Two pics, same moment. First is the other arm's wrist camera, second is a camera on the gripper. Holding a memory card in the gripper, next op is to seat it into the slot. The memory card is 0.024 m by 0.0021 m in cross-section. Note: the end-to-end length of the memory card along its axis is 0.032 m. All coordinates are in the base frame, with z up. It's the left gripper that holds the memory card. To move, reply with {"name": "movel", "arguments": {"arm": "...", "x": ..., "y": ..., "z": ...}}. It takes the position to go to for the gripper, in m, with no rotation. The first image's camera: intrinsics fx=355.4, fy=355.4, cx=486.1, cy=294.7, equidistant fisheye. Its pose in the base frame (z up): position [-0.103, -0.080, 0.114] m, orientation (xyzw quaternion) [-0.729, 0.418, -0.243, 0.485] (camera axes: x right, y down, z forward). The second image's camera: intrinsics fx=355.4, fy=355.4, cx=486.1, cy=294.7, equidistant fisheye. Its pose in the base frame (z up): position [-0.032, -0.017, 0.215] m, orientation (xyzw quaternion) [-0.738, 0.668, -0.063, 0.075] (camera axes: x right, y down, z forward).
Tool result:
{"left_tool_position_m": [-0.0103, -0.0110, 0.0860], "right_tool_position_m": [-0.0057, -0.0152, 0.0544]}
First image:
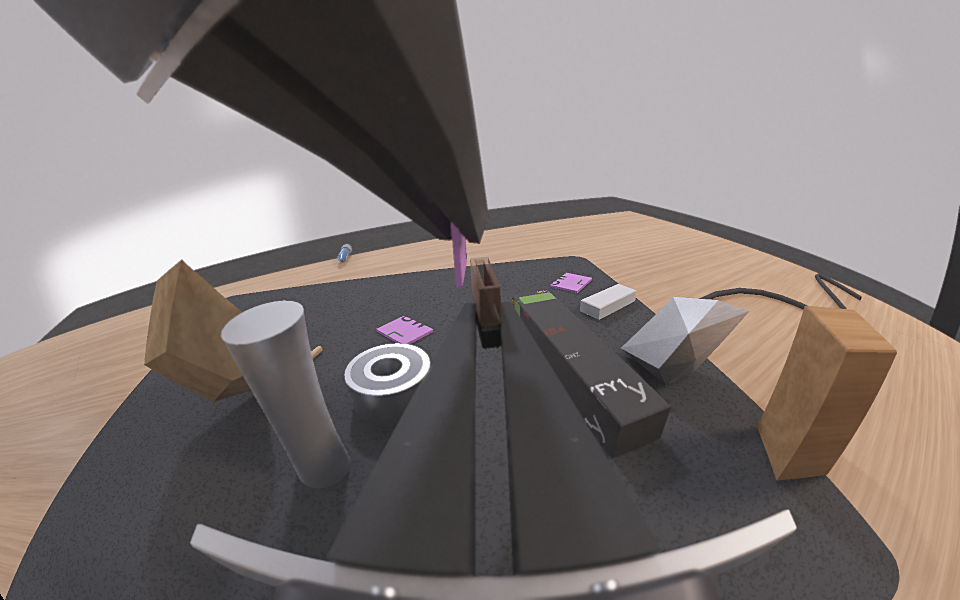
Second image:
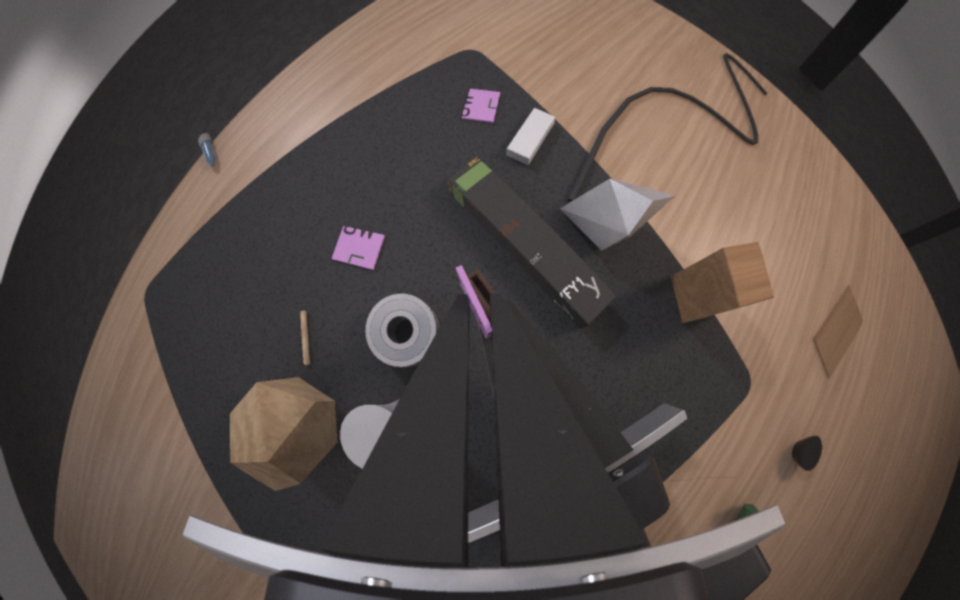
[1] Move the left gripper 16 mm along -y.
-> {"name": "movel", "arguments": {"arm": "left", "x": -0.0103, "y": -0.0270, "z": 0.0860}}
